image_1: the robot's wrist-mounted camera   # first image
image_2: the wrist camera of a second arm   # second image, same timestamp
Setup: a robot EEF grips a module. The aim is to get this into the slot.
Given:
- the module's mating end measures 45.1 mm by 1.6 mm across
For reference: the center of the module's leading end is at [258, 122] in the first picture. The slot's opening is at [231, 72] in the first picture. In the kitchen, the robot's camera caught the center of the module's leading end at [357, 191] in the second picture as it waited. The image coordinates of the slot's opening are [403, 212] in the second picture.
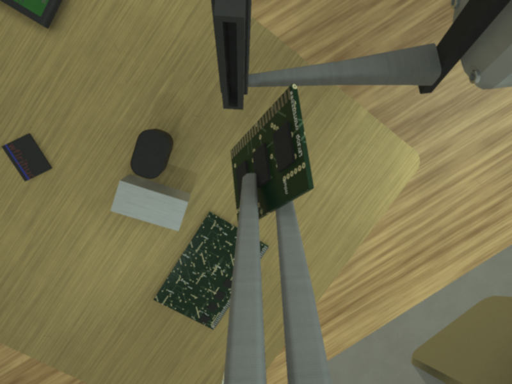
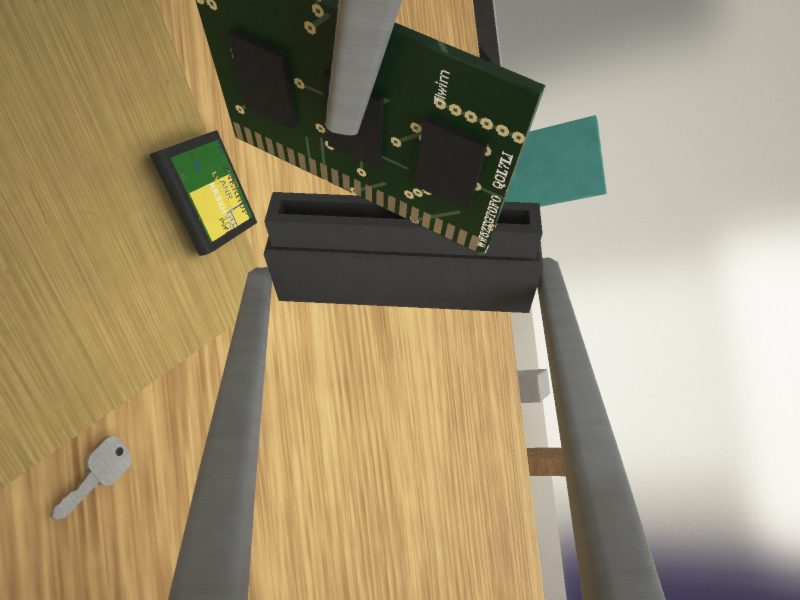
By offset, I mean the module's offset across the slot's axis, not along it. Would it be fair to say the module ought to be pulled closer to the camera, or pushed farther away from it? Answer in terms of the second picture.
pushed

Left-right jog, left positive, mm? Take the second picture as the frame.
-7.8 mm

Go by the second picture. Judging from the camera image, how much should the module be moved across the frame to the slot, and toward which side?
7.8 mm toward the right
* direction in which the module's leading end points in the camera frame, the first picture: [-0.12, -0.95, 0.29]
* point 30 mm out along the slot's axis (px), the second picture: [401, 63]
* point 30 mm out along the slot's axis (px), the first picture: [226, 160]
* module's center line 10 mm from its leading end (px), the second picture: [356, 147]

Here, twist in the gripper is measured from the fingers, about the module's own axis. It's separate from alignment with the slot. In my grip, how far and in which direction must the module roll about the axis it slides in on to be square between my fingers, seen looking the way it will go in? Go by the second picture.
29.0° counterclockwise

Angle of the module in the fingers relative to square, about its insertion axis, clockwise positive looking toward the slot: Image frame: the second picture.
+29.0°
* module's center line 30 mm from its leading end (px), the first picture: [269, 208]

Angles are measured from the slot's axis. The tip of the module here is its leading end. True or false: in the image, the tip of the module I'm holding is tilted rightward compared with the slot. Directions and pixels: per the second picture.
False

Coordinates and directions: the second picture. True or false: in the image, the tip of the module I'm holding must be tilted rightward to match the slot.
True
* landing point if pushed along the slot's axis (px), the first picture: [259, 85]
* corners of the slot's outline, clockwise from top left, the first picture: [222, 21], [236, 22], [237, 107], [228, 106]
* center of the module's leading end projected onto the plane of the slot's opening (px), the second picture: [363, 248]

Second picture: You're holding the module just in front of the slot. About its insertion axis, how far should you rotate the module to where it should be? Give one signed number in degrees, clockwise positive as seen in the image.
-24.2°
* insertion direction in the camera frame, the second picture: [0.00, 0.57, 0.82]

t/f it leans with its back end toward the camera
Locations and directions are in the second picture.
true
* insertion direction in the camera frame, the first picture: [0.03, -0.97, 0.22]
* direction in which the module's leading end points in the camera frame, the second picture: [-0.07, 0.45, 0.89]
